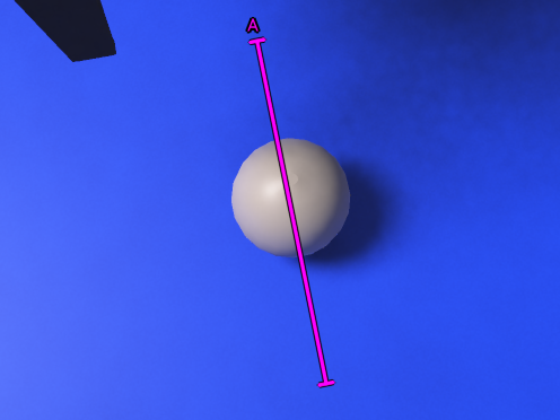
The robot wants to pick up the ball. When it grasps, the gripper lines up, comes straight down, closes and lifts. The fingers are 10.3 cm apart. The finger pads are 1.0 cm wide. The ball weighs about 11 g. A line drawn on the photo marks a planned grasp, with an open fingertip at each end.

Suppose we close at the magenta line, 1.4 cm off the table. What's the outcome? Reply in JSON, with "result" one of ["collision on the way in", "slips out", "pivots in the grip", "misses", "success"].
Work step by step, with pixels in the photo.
Open fingertips: (257, 40) and (326, 383)
Way in: clear.
The fingers overlap it by 1.9 cm from their tips.
Width at the pads: 3.2 cm
Once gripped, the pads press on it head-on.
Weight: about 11 g
Center of mass: (290, 198), 0.0 cm horizontally from the middle of where it's gripped
The pads can hold that.
Answer: {"result": "success"}
